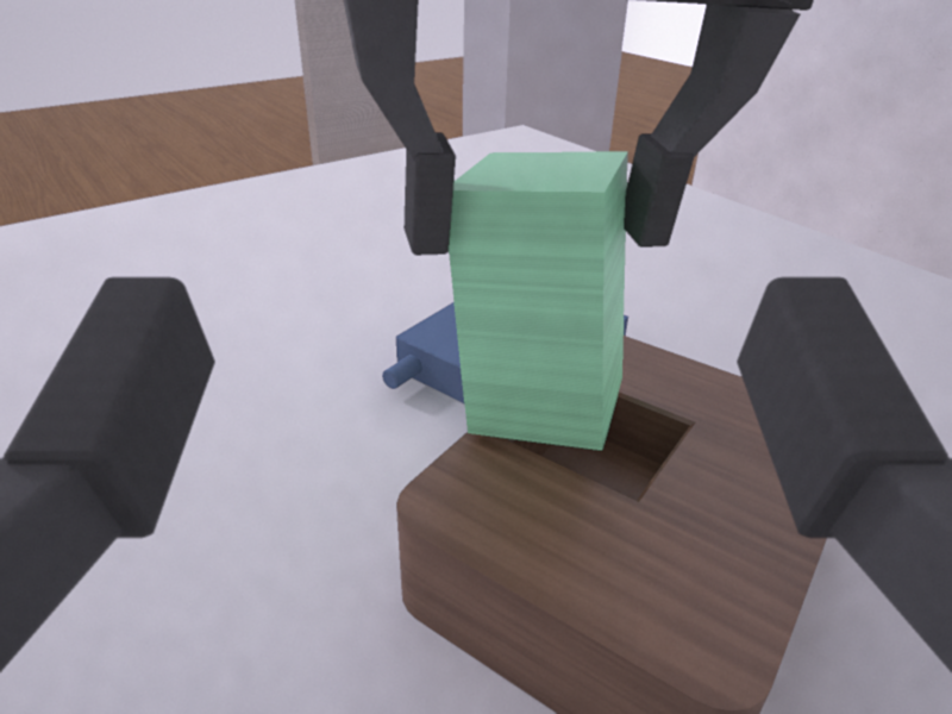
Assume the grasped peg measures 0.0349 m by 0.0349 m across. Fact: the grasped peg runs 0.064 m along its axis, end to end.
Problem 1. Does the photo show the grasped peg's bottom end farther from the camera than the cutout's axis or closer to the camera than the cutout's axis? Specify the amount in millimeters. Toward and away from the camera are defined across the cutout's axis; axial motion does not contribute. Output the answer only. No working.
Farther, 4 mm

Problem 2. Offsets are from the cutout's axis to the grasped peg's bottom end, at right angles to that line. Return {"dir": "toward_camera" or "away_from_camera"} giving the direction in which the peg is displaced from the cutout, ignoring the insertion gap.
{"dir": "away_from_camera"}

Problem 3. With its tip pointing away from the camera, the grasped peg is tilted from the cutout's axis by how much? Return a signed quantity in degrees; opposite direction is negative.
-4

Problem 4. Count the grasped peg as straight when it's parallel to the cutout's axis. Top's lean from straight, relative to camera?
4° away from the camera.

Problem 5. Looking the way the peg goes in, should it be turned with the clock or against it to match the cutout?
With it

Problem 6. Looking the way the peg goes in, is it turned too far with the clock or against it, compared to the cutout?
Against it

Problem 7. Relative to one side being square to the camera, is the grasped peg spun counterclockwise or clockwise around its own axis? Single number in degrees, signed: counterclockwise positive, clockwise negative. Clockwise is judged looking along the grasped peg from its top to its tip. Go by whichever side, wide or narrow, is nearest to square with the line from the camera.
-14

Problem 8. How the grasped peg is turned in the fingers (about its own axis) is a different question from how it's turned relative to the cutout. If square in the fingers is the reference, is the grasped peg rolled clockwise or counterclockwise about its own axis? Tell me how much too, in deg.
Clockwise, 33°

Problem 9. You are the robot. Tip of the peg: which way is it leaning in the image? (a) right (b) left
a

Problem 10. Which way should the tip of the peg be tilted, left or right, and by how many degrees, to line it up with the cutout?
Left, 7 degrees

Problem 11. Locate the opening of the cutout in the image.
(603, 430)

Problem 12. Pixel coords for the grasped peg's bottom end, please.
(548, 404)

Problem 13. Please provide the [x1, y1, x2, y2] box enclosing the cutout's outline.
[512, 377, 691, 498]

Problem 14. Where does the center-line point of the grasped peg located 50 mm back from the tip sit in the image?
(542, 228)

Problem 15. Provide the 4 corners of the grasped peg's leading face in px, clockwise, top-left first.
(505, 367), (622, 378), (602, 450), (467, 432)

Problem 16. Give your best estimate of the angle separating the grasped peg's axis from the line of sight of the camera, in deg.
57°

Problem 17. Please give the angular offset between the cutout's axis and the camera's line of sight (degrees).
51°

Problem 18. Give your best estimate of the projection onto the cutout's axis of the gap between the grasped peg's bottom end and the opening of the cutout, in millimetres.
3 mm

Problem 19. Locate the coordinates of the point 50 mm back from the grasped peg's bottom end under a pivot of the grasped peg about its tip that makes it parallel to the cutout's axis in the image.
(565, 234)
